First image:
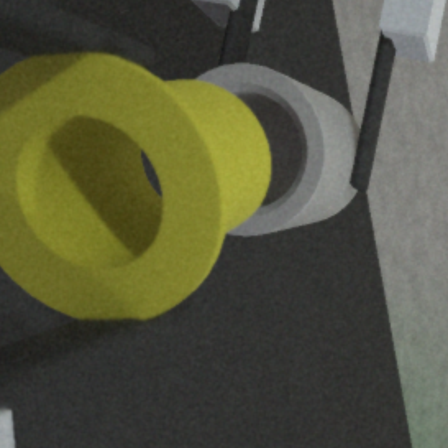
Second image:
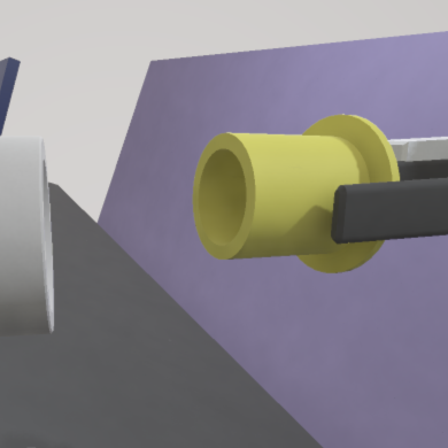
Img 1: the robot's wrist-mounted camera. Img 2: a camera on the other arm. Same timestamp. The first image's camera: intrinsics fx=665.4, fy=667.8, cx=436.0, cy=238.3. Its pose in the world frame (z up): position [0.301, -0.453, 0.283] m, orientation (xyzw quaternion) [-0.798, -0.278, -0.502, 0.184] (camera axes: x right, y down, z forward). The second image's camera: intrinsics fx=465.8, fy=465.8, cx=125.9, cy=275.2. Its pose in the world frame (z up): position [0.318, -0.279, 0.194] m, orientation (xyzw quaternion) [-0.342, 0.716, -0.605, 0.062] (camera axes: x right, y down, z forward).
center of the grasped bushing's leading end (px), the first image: [196, 159]
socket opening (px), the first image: [242, 150]
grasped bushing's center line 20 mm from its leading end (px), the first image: [137, 178]
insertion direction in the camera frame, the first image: [0.10, -0.09, 0.99]
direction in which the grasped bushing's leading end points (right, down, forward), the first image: [0.13, -0.27, 0.95]
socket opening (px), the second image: [48, 236]
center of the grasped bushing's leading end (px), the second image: [220, 197]
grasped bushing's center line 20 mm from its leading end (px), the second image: [292, 196]
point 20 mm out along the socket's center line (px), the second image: [138, 233]
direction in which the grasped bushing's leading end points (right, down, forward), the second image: [-0.95, 0.06, -0.30]
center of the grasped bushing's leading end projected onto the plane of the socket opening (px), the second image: [47, 202]
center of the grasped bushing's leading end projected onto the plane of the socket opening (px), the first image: [269, 163]
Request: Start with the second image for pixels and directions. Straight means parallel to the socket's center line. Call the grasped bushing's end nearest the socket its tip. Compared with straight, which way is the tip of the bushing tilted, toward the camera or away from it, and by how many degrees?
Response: Toward the camera, 11°
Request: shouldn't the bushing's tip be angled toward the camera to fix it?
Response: no
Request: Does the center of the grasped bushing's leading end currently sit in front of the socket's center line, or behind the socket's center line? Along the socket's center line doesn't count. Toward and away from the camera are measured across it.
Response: behind
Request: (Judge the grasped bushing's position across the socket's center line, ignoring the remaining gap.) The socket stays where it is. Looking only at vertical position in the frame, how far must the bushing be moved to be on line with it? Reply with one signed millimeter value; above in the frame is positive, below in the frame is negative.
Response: -7.4 mm
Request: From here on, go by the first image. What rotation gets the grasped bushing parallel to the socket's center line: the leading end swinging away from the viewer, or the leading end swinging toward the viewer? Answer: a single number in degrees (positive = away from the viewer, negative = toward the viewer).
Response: +1
